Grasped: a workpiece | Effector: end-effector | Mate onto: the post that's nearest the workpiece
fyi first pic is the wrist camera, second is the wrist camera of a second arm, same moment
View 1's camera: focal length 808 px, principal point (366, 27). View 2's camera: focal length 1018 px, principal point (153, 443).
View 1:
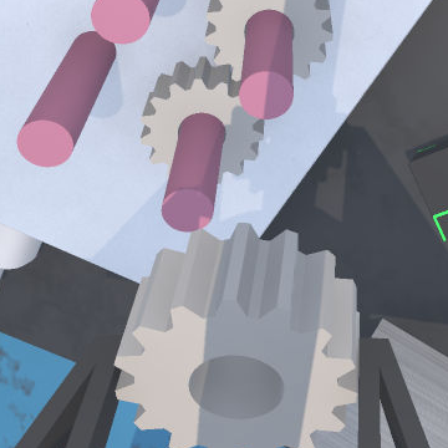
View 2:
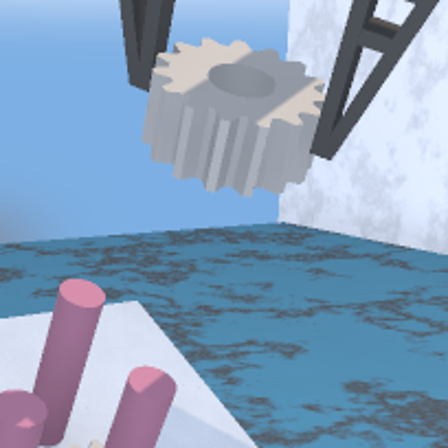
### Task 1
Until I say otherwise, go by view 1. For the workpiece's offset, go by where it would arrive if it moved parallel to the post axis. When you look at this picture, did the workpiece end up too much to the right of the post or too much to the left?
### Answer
left
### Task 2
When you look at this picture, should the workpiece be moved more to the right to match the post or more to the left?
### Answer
right
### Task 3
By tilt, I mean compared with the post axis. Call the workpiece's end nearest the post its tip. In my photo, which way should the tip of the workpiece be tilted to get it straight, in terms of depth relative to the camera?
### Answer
Away from the camera
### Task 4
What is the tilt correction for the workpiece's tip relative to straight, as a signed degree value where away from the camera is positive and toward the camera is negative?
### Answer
+6.1°
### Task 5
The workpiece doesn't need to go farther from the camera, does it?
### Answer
No, it doesn't.
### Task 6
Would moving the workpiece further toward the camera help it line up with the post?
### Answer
Yes
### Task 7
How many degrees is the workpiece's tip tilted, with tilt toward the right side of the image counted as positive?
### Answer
4.6°
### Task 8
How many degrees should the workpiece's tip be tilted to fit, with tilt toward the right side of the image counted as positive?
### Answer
-4.6°
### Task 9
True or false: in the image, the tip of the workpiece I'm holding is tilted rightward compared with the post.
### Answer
True
